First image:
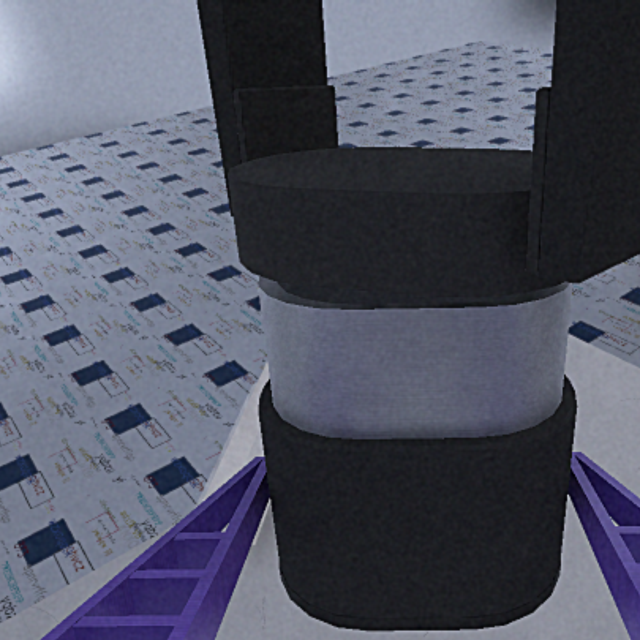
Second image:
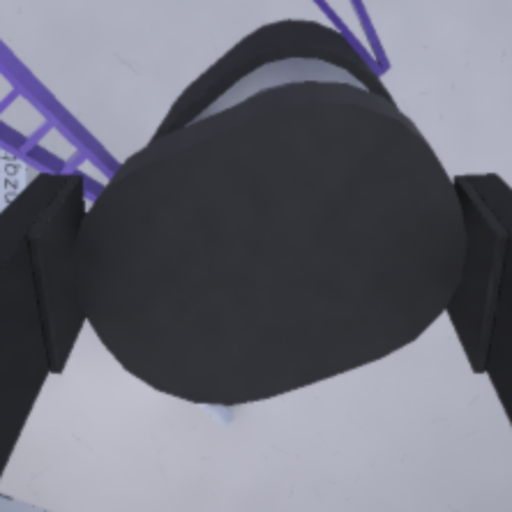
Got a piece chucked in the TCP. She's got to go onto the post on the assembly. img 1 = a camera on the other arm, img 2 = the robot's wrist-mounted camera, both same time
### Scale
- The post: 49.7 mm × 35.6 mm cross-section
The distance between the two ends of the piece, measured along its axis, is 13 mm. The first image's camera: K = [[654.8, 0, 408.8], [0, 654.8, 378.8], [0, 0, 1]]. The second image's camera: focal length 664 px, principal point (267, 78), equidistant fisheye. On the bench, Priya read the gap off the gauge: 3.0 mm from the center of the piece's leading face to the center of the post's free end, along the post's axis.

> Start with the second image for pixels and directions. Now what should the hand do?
Turn the piece 17° anticlockwise, as seen from its tail end. Then slide it straight on.
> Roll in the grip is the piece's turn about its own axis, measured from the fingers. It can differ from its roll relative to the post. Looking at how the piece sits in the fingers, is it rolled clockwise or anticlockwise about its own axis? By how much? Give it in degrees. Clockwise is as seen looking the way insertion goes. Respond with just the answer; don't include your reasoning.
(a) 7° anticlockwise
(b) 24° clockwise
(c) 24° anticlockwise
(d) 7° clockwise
c
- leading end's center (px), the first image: (412, 251)
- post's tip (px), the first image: (414, 270)
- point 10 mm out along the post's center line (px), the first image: (413, 207)
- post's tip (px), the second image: (267, 225)
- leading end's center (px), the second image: (268, 231)
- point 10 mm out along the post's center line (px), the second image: (265, 253)
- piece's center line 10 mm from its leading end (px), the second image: (267, 261)
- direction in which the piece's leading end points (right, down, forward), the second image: [0.02, -0.20, 0.98]
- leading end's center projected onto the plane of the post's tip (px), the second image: (269, 223)
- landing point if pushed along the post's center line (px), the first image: (412, 270)
